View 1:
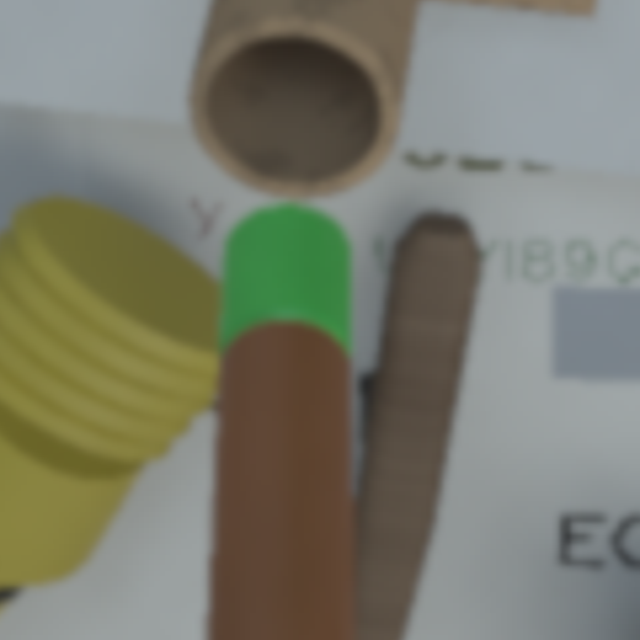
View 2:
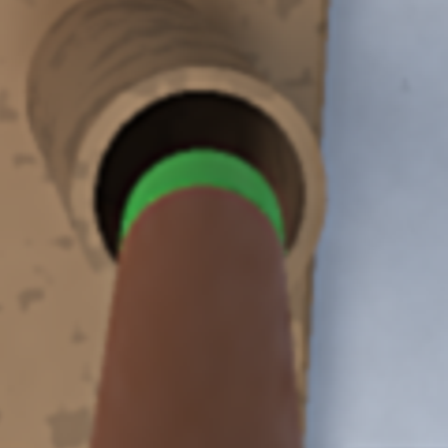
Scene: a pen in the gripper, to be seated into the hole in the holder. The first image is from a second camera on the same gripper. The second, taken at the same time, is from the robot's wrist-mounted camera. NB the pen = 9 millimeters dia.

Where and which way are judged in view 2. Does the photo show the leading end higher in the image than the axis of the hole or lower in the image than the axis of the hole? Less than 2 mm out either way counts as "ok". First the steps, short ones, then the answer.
Leading end at (202, 228), hole at (199, 197)
Gap along the axis ≈ 14.8 mm
Pushed straight in, it lands at (177, 188)
Its miss has a component of 9.9 px up in the image
Scale that way ≈ 16.58 px/mm
Offset = 9.9 / 16.58 = 0.6 mm
Final answer: ok
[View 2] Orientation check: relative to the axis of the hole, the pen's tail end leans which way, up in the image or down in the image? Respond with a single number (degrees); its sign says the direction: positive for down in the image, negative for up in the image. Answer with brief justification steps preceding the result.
Leading end at (202, 228)
50 mm back along its center line: (197, 419)
If it were straight, that would be at (321, 414)
The difference has a component of 3.2 px down in the image
At about 22.48 px/mm, that's 3.2 / 22.48 = 0.1 mm
Its tail end leans asin(0.1 / 50) = 0° that way
Final answer: 0
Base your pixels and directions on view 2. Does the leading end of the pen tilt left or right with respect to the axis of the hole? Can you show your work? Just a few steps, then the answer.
Leading end at (202, 228)
50 mm back along its center line: (197, 419)
If it were straight, that would be at (321, 414)
The difference has a component of 123.7 px left
At about 22.65 px/mm, that's 123.7 / 22.65 = 5.5 mm
Its tail end leans asin(5.5 / 50) = 6° that way, so its leading end points right
Final answer: Right
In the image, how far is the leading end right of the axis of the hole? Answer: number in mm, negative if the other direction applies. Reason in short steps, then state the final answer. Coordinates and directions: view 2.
Leading end at (202, 228), hole at (199, 197)
Gap along the axis ≈ 14.8 mm
Pushed straight in, it lands at (177, 188)
Its miss has a component of 22.5 px left
Scale that way ≈ 16.39 px/mm
Offset = 22.5 / 16.39 = 1.4 mm
Final answer: -1.4
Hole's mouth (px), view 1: (293, 111)
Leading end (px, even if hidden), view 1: (287, 246)
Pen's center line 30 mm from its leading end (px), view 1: (281, 550)
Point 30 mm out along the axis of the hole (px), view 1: (238, 382)
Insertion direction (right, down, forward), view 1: [0.15, -0.76, 0.63]
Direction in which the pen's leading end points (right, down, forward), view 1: [0.05, -0.77, 0.64]
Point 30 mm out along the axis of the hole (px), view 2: (258, 286)
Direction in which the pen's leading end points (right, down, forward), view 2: [0.01, -0.34, 0.94]
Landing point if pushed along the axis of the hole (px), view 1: (312, 119)
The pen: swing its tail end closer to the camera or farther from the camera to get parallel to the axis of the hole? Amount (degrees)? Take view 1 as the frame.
Farther, 1°
